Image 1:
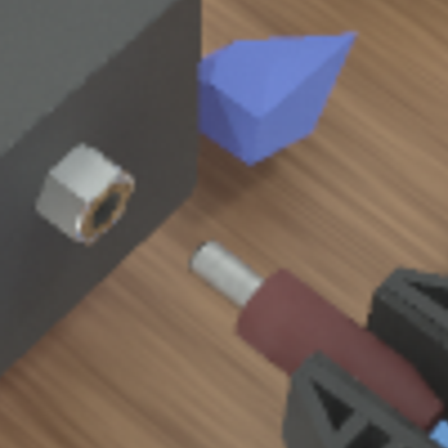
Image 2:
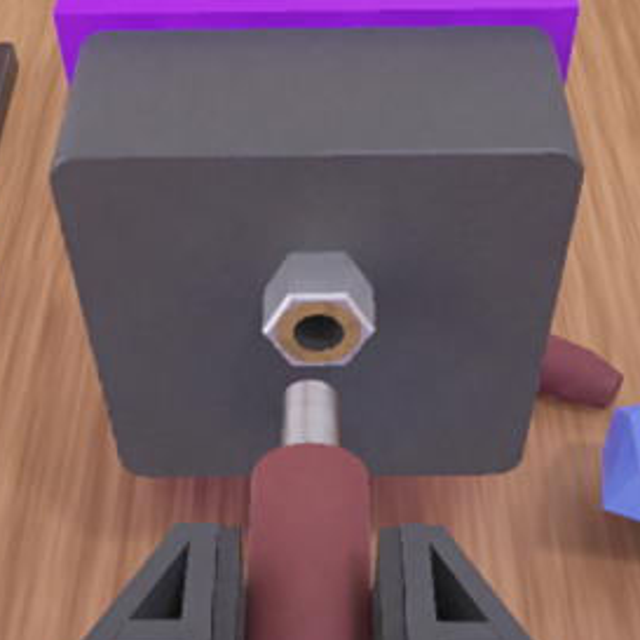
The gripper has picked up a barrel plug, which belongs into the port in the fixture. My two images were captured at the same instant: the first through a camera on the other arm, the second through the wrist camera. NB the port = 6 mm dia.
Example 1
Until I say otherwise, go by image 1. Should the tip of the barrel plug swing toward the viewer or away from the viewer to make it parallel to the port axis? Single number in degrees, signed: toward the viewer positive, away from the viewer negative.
0

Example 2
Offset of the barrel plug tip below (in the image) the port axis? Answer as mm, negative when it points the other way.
-2.9

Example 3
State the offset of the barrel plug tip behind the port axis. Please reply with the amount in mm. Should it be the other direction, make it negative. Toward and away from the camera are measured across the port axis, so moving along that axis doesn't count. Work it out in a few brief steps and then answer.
Image 1: tip at [198, 253], port at [105, 210]
Image 2: tip at [310, 393], port at [318, 333]
Let g be the gap along the axis, d the offset away from image 1's camera, and s the offset downward in image 1
s ≈ -2.9 mm
In image 1 it looks 13.2 mm out along the axis: 0.92 g + 0.38 d = 13.2
In image 2 it looks -0.8 mm across the axis (right is positive): 0.42 d - 0.91 s = -0.8
Solving: g = 17.7 mm, d = -8.2 mm
=> -8.2
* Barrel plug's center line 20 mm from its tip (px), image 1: [314, 343]
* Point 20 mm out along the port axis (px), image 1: [213, 293]
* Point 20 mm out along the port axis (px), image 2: [318, 466]
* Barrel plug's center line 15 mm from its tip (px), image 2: [309, 514]
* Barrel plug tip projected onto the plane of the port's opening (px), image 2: [311, 275]
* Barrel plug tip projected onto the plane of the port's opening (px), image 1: [100, 179]

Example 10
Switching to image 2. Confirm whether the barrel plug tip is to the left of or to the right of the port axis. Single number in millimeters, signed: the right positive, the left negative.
-0.8

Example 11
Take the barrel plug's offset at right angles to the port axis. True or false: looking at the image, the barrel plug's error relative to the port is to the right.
False
